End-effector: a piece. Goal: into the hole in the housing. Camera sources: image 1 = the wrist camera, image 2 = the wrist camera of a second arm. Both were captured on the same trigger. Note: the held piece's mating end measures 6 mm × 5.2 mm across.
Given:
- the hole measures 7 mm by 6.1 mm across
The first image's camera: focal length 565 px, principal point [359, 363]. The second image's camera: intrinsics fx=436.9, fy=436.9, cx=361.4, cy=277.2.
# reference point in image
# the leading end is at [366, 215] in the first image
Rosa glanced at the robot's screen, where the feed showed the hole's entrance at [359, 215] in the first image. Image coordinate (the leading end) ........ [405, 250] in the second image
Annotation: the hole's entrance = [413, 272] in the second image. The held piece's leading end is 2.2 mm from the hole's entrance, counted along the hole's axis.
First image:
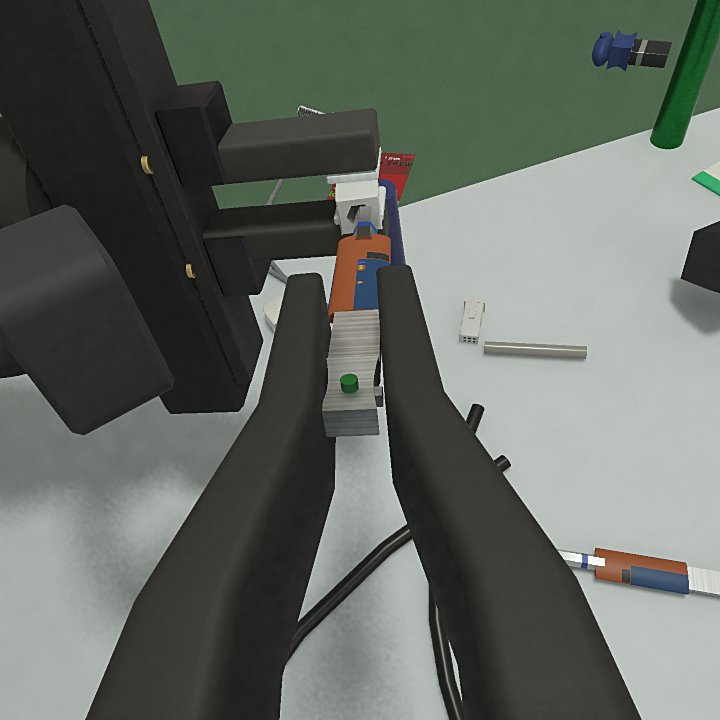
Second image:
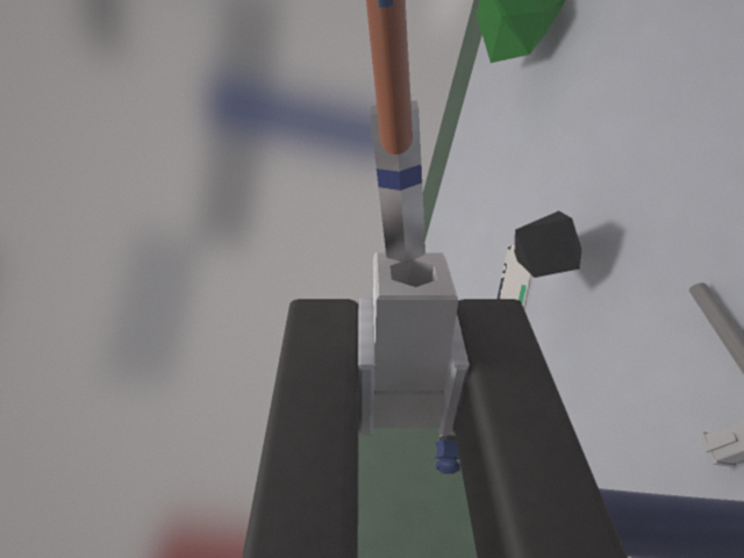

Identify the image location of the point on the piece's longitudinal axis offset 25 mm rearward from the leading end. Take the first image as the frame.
[363, 258]

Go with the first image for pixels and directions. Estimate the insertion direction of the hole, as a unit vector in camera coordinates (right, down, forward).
[-0.02, -0.69, 0.72]

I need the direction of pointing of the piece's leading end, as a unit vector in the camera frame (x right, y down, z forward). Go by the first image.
[0.04, -0.60, 0.80]

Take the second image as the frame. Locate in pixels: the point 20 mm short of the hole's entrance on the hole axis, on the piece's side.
[425, 119]

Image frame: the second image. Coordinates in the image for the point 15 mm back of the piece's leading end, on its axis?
[396, 142]

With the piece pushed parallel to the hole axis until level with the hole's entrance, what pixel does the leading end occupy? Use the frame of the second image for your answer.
[404, 264]

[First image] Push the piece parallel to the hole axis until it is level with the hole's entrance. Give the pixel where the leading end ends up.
[366, 211]

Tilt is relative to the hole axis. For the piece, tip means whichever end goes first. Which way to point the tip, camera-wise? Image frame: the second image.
Toward the camera.

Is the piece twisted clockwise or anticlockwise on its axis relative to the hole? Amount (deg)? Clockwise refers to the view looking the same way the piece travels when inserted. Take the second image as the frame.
2.4 degrees clockwise

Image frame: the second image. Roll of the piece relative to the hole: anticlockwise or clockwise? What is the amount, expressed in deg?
2.4 degrees clockwise

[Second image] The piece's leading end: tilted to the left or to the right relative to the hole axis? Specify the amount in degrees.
6.8 degrees right

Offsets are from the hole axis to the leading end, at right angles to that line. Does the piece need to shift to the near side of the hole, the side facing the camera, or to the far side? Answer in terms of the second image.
near

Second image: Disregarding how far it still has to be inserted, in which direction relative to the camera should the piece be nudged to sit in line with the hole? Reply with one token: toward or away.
toward

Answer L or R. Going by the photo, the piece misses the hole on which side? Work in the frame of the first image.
R

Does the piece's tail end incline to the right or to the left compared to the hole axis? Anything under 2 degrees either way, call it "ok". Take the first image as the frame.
left
